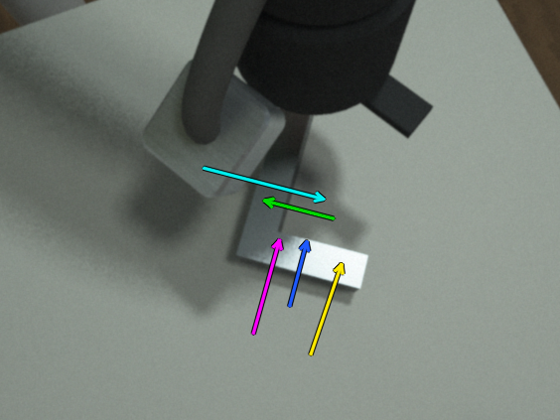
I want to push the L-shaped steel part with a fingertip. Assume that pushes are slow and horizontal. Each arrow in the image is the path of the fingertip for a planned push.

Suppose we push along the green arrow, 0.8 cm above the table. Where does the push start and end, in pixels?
From (333, 218) to (264, 200)

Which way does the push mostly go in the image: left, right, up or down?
left

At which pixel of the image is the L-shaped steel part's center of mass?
(291, 204)

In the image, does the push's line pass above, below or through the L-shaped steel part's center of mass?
Through it

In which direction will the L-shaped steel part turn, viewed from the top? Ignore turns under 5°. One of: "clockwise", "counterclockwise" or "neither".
neither
